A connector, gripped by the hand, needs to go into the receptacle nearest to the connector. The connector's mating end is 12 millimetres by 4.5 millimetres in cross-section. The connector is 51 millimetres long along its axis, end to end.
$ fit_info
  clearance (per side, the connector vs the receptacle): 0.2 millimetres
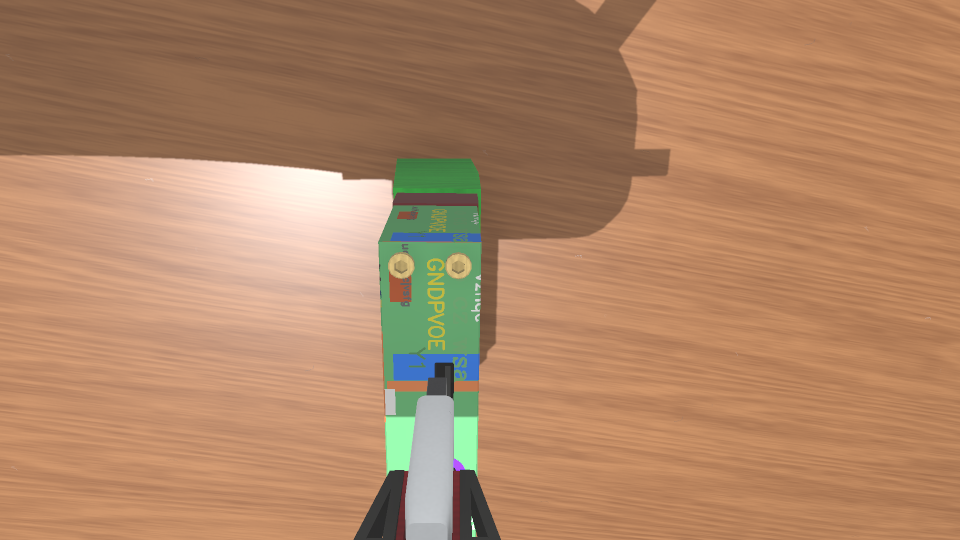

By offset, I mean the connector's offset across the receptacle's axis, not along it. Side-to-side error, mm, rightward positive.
-1.4 mm
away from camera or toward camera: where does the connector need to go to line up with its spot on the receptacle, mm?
away from camera, 2.2 mm
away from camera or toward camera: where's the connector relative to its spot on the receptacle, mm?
toward camera, 2.2 mm
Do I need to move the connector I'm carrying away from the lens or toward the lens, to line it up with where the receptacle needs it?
I need to move it away from the lens.
